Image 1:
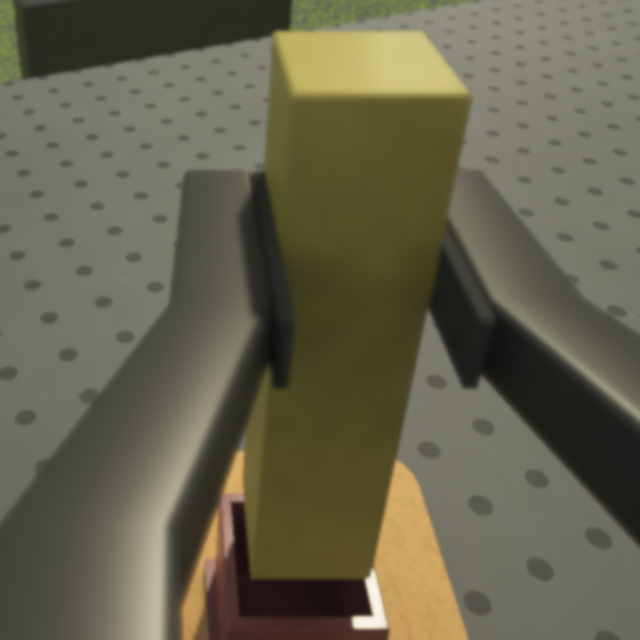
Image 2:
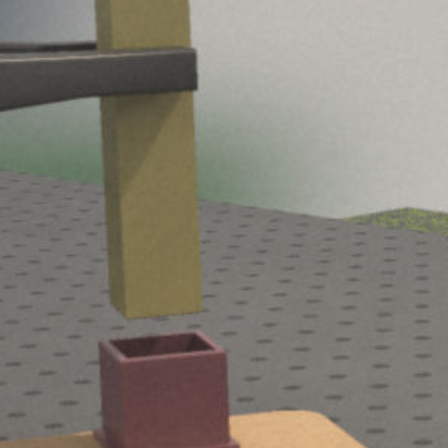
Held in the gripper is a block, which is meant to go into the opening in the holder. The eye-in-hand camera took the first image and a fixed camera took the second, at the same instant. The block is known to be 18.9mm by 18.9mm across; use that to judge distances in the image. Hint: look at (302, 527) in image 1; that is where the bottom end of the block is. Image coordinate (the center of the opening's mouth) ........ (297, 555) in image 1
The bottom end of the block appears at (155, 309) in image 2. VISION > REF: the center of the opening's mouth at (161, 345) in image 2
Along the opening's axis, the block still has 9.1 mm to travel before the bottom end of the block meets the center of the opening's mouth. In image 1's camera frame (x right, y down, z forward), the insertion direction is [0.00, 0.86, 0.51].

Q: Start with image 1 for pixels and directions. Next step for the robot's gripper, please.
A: It's lined up and straight, so guide it straight in.
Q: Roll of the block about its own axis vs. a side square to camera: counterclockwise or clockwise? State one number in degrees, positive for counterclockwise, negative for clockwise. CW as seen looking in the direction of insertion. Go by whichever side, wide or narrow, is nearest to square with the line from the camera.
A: 15
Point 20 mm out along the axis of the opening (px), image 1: (307, 479)
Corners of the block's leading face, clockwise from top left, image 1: (241, 480), (347, 480), (370, 580), (251, 580)
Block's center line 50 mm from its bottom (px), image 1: (333, 295)
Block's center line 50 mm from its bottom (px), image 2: (146, 107)
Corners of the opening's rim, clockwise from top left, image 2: (107, 340), (194, 332), (216, 349), (126, 358)
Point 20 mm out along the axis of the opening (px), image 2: (158, 265)
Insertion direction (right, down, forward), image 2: [0.02, 0.99, 0.17]
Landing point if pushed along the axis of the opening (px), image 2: (157, 345)
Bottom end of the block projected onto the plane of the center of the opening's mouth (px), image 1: (298, 560)
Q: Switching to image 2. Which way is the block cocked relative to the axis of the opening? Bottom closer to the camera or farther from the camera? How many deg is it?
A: 0°
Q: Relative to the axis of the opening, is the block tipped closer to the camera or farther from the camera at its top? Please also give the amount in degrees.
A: 0°
